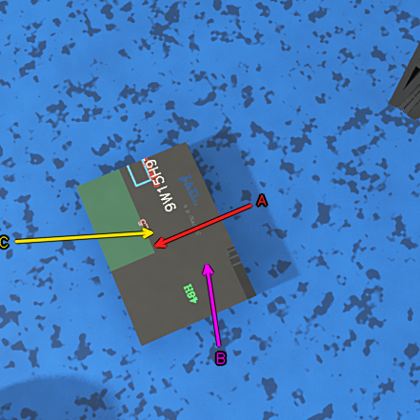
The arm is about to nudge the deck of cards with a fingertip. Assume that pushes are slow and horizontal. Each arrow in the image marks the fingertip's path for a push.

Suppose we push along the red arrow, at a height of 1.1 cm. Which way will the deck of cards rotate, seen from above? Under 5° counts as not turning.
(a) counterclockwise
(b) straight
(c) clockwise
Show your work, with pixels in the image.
The push goes from (250, 205) to (156, 245).
In the image, it goes mostly left.
The center of mass is at (164, 242).
The push's line passes through the center of mass.
Pushing left, through the center of mass, slides it with almost no turn.
Answer: b
